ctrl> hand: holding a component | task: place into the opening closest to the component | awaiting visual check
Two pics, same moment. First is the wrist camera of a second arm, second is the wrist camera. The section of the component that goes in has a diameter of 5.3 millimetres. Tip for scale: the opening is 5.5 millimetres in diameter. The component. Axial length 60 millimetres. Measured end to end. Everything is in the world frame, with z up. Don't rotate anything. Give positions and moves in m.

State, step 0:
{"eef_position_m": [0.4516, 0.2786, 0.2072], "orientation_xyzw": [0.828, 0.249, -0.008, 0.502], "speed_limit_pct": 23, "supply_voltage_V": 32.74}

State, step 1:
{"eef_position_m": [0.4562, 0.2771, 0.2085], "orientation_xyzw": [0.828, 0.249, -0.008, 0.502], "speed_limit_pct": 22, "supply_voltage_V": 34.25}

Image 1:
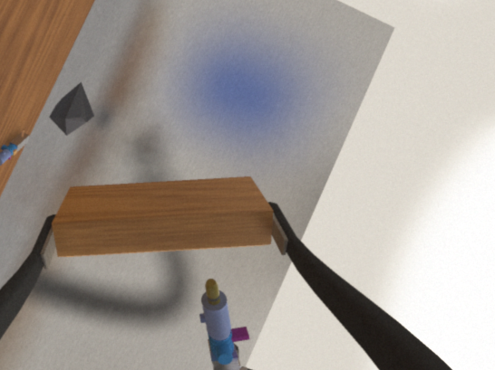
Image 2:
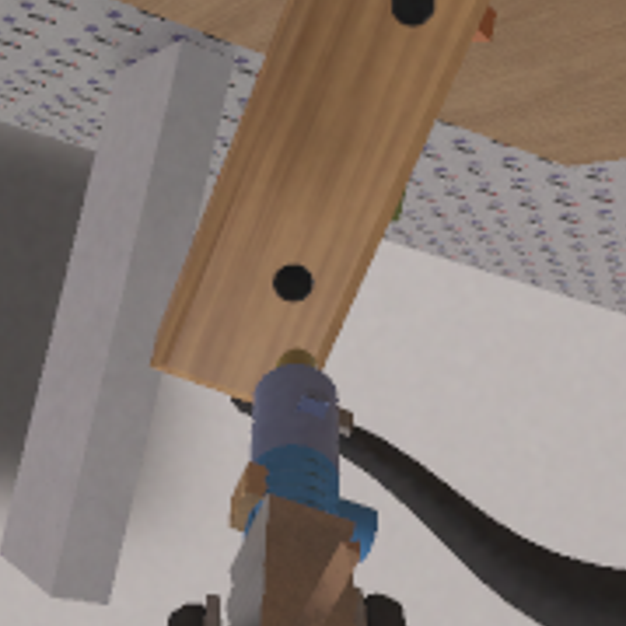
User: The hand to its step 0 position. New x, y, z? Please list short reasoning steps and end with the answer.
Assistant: Now at [0.4562, 0.2771, 0.2085]
Move by [-0.0046, 0.0015, -0.0013]
x: 0.4562 - 0.0046 = 0.4516
y: 0.2771 + 0.0015 = 0.2786
z: 0.2085 - 0.0013 = 0.2072
So: [0.4516, 0.2786, 0.2072]
